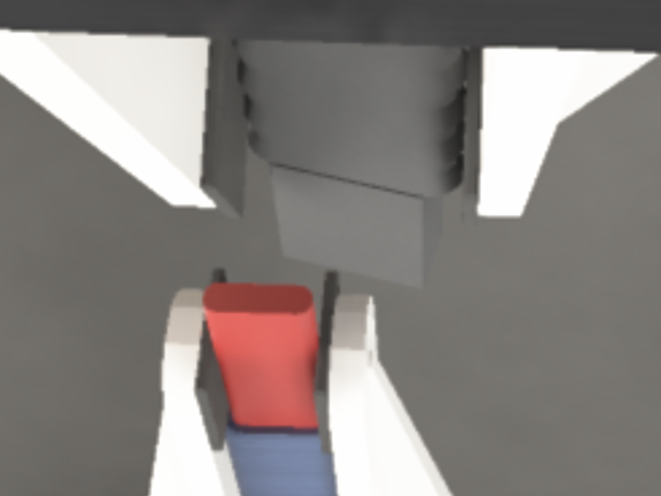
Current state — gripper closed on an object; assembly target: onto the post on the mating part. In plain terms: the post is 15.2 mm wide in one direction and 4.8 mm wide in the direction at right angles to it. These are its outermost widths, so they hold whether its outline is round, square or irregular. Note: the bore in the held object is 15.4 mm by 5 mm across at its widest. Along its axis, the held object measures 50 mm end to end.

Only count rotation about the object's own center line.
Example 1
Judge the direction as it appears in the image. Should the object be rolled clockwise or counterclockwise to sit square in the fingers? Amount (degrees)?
13.2 deg counterclockwise
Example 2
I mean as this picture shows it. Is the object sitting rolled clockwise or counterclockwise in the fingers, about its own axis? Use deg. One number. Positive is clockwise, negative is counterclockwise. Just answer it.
13.2
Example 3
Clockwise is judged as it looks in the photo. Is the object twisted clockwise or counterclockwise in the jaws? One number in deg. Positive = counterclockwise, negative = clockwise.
-13.2
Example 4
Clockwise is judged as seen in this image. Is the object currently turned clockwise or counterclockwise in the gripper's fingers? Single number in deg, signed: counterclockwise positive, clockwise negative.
-13.2
